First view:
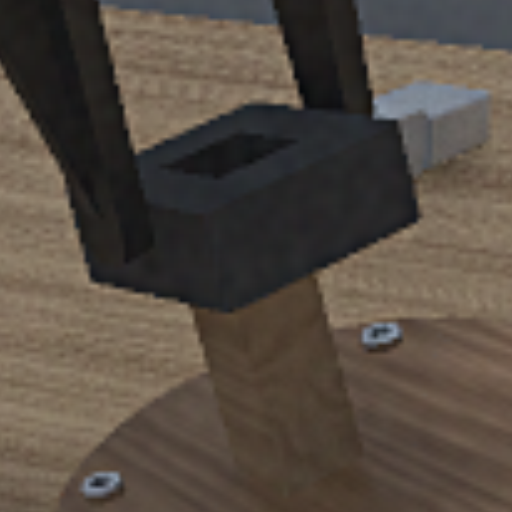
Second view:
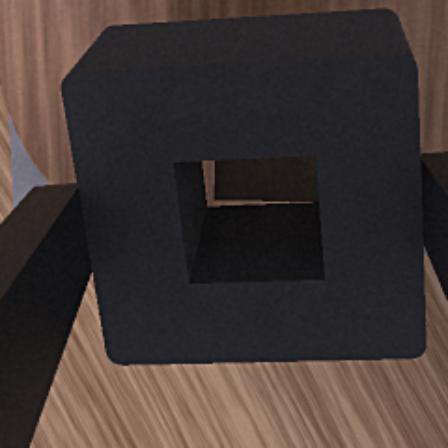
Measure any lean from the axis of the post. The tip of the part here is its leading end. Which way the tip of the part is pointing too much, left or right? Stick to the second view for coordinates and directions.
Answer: It points too much to the right.
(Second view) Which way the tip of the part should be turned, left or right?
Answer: It should be turned to the left.
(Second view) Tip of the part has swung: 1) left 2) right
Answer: 2
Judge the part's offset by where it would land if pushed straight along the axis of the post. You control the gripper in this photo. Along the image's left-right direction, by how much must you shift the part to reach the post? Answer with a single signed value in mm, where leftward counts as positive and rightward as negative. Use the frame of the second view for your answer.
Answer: -1.1 mm
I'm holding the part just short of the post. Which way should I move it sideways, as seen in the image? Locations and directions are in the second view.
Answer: Right.
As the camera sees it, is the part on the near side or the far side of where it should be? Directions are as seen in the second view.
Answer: the near side
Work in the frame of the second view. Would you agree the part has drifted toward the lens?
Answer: Yes
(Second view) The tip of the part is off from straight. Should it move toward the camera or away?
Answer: away
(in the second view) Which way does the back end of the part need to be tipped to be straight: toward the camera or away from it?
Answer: The back end needs to be tipped toward the camera.
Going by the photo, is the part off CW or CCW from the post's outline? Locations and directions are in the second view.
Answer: It's off 6° CCW.
